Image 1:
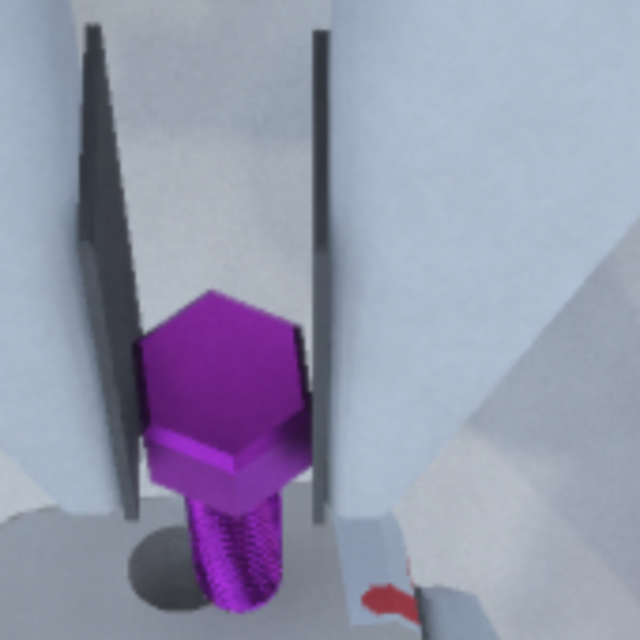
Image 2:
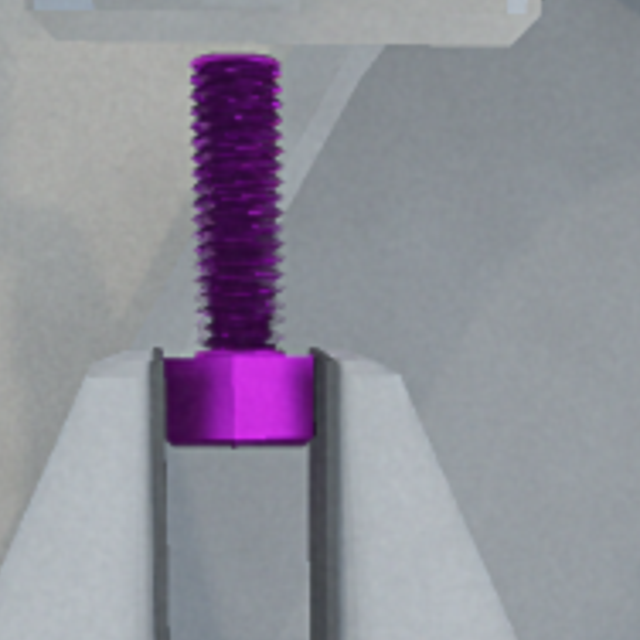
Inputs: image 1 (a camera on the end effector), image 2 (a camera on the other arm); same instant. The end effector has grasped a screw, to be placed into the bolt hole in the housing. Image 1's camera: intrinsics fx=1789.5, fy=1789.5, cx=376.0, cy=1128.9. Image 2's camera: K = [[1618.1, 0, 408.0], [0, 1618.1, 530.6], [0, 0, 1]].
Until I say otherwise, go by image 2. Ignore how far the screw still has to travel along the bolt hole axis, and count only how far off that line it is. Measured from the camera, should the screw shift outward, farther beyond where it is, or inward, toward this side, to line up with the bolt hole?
Outward
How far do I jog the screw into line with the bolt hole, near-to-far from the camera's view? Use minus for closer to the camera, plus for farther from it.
+1.6 mm
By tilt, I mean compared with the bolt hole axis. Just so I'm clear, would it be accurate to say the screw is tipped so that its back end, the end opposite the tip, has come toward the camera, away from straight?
Yes
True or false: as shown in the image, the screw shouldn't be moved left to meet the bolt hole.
True
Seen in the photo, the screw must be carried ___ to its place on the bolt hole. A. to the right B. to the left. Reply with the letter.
A
